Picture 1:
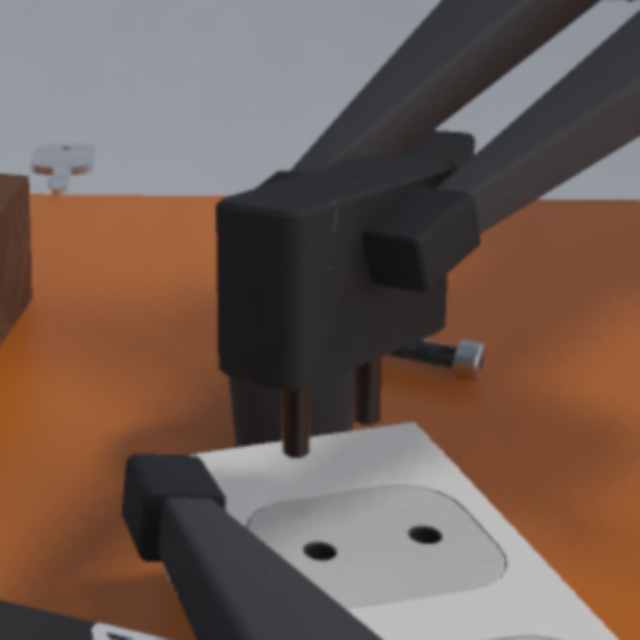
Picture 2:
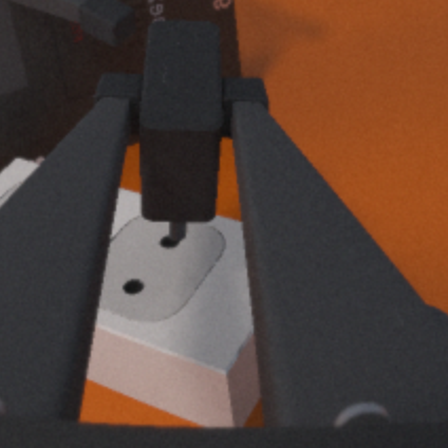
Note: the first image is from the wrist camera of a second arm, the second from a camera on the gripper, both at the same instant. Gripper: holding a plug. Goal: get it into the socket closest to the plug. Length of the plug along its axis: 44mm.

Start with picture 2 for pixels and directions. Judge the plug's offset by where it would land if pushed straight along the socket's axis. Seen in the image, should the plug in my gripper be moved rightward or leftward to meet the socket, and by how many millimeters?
Leftward, 9.4 mm
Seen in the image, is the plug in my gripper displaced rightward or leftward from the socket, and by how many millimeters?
Rightward, 9.4 mm
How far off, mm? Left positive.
-9.4 mm
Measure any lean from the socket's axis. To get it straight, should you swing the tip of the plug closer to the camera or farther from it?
closer
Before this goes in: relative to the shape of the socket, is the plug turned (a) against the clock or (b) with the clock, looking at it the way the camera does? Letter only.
a
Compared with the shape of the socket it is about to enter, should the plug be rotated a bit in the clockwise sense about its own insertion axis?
Yes
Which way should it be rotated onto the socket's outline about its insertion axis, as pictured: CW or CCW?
CW
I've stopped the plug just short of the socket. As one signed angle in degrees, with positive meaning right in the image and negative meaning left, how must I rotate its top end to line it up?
-8°
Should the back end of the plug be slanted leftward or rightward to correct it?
It should be slanted leftward.
